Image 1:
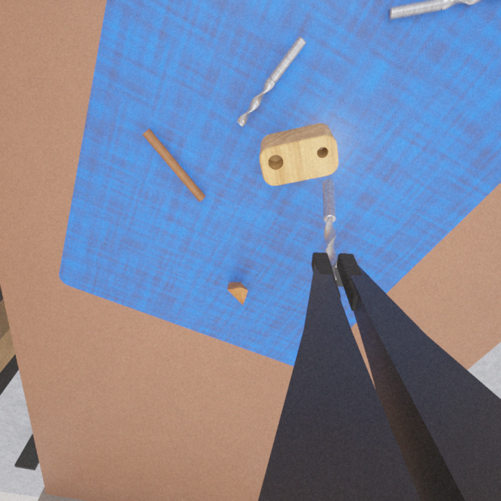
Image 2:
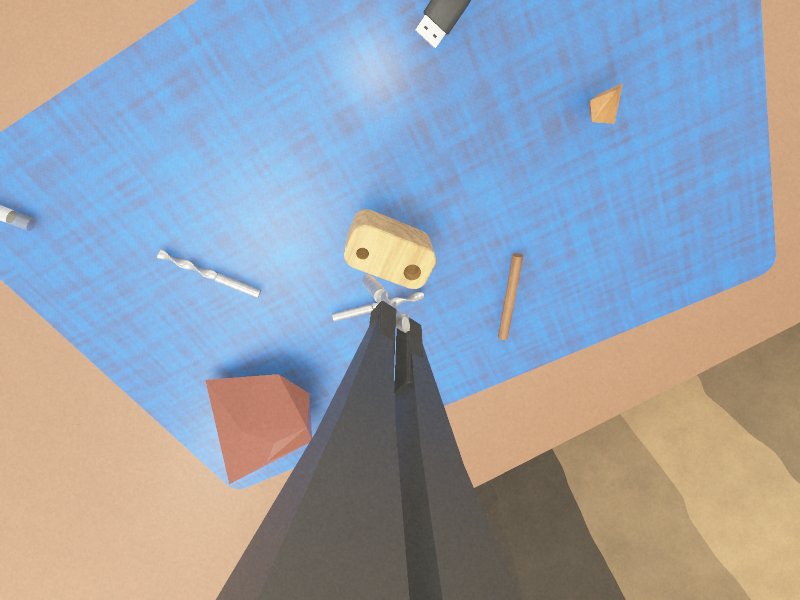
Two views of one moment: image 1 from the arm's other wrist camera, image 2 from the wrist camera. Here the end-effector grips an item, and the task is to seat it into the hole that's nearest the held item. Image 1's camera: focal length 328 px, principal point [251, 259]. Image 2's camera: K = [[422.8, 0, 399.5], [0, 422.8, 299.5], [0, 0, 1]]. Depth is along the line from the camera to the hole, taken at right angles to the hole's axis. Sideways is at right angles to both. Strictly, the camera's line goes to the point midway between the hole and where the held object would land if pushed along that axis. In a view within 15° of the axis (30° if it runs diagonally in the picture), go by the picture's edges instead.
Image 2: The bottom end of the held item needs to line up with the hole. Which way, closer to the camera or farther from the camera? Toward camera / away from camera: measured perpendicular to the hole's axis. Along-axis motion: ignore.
farther
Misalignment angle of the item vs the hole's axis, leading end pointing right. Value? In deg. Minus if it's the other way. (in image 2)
-12
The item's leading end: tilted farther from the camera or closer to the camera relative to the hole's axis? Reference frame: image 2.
farther
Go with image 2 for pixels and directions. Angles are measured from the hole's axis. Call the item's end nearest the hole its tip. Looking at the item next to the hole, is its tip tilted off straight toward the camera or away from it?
Its tip is tilted off away from the camera.
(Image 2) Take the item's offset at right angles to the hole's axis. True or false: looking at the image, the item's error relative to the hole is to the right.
True
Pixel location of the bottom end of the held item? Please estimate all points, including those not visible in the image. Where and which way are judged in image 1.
[328, 182]
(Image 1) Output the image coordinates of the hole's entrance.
[322, 152]
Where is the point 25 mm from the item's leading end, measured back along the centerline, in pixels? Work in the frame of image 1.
[329, 212]
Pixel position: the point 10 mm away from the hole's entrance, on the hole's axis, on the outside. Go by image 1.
[324, 157]
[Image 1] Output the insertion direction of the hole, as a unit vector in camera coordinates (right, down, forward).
[0.05, -0.59, 0.80]
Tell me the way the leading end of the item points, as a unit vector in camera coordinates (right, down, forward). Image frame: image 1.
[0.11, -0.80, 0.59]
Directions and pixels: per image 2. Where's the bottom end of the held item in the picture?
[367, 280]
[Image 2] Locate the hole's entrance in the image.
[362, 253]
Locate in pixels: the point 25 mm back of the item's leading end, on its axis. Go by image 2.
[378, 292]
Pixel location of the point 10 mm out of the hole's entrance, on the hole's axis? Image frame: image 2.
[362, 260]
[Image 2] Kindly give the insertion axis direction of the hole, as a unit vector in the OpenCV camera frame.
[-0.06, -0.48, 0.88]
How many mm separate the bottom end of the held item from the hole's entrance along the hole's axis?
42.6 mm
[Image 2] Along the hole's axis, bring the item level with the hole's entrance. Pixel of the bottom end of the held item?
[368, 249]
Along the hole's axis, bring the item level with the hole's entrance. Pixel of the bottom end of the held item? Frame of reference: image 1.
[320, 158]
